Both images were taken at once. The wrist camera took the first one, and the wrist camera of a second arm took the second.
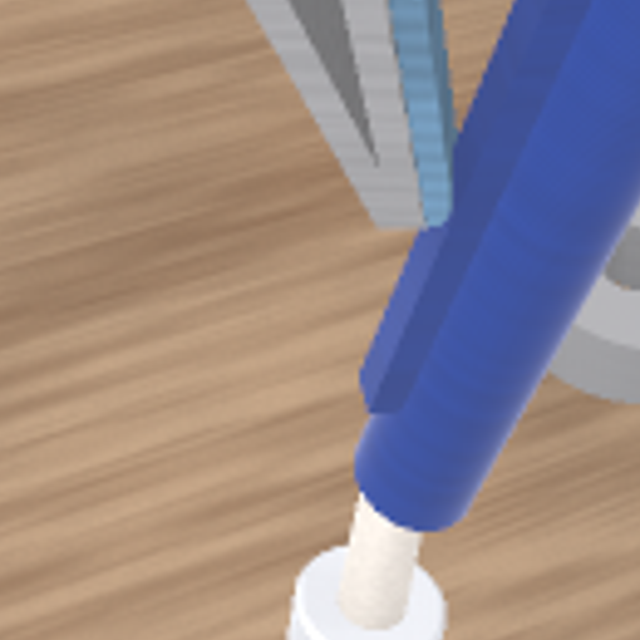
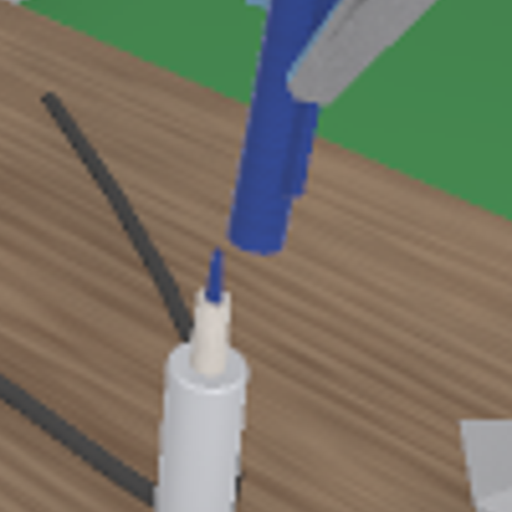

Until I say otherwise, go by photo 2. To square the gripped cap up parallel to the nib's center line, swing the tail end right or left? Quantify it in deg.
4° left
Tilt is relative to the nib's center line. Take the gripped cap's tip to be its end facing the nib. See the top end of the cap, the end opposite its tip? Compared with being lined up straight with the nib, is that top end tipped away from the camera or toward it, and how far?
Away from the camera, 10 degrees.
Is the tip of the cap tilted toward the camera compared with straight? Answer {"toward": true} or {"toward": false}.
{"toward": true}
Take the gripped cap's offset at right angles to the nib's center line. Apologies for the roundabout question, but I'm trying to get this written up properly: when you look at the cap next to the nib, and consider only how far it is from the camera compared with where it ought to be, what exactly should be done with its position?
Move it closer to the camera
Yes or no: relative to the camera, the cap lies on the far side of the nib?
Yes
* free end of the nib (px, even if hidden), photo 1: [410, 420]
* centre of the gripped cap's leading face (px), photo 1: [413, 477]
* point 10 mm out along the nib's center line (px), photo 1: [429, 326]
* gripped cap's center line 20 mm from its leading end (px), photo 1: [491, 321]
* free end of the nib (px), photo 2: [218, 252]
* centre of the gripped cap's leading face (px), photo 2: [254, 241]
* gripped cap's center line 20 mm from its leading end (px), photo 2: [275, 130]
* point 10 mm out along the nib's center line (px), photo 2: [222, 202]
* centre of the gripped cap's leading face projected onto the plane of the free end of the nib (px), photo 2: [254, 246]
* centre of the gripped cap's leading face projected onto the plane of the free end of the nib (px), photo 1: [411, 486]
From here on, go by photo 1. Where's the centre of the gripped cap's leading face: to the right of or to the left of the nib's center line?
right
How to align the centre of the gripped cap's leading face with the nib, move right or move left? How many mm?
1.2 mm left
